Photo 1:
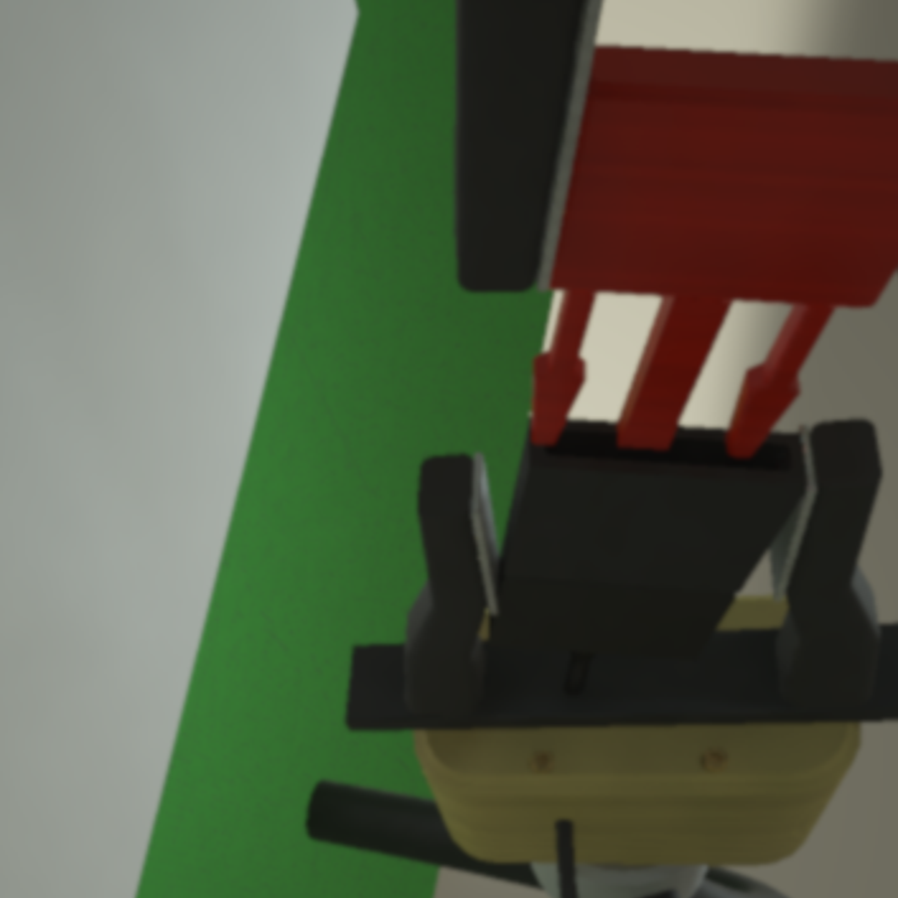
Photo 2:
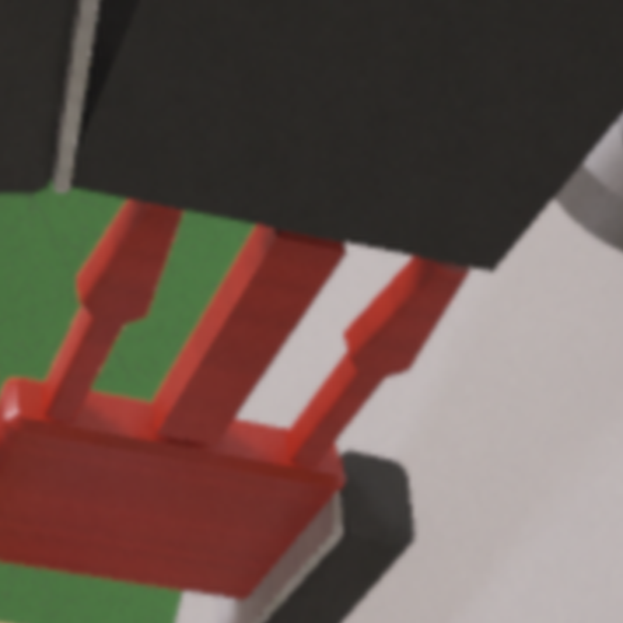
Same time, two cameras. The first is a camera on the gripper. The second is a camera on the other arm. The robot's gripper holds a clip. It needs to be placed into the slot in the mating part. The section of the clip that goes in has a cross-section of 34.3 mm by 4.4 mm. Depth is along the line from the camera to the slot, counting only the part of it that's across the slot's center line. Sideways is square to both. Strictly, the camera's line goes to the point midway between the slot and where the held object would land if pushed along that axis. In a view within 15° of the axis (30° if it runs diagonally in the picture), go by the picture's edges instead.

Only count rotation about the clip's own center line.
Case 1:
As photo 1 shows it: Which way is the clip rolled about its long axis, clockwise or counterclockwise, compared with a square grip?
clockwise
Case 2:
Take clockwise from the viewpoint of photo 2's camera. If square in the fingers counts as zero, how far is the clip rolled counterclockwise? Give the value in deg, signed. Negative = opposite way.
4
